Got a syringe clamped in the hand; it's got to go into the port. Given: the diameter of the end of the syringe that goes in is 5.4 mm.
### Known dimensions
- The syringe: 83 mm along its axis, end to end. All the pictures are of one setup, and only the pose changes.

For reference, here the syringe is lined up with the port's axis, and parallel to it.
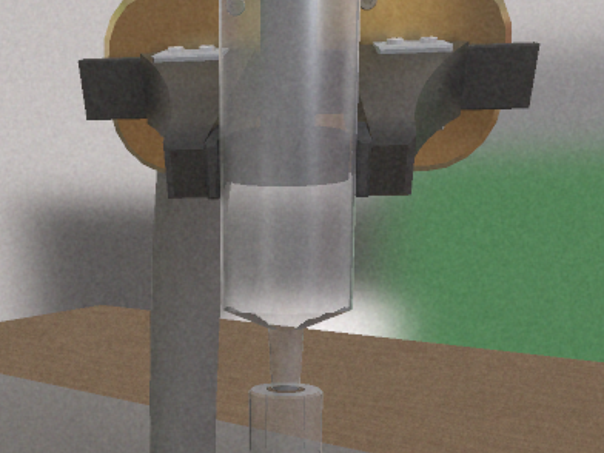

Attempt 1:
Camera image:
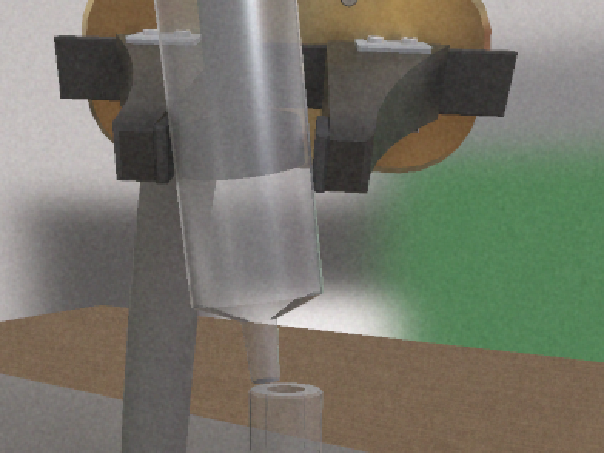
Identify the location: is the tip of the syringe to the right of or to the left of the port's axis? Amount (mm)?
3.1 mm left
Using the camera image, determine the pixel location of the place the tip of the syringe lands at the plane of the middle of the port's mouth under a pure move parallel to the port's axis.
(265, 391)

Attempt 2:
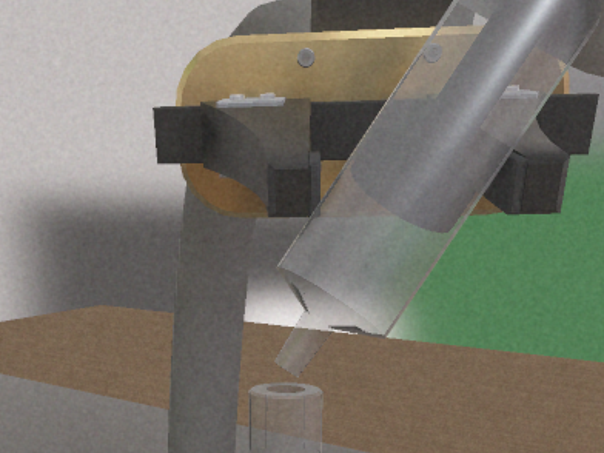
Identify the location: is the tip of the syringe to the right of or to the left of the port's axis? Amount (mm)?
0.0 mm
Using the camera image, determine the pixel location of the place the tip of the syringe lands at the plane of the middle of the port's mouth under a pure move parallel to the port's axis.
(285, 388)

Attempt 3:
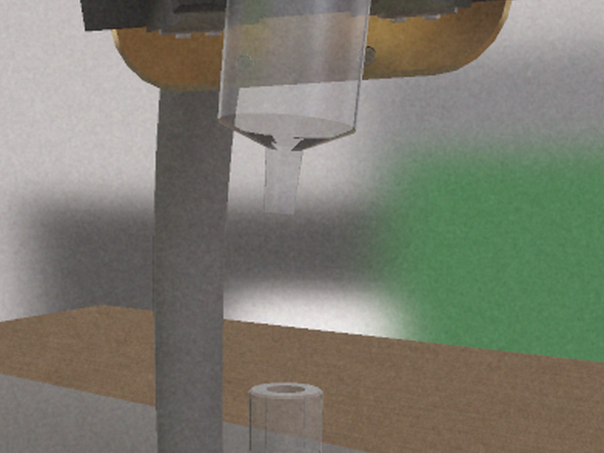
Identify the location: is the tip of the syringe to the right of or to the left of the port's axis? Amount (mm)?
1.3 mm left
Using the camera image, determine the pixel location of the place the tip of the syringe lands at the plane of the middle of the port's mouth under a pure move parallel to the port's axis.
(277, 389)

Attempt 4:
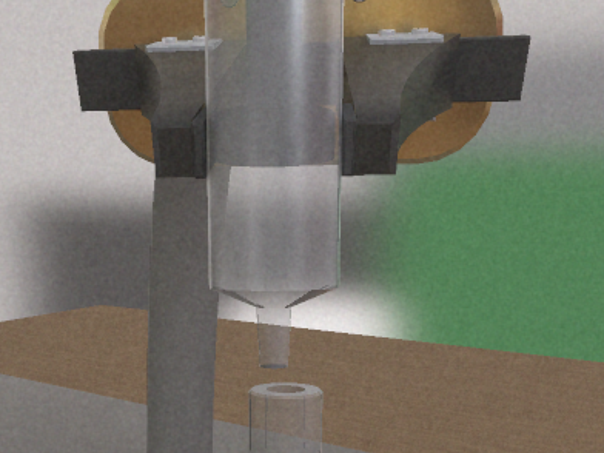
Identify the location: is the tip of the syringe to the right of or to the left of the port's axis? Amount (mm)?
1.8 mm left
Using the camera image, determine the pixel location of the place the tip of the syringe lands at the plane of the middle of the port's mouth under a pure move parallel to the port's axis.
(273, 387)
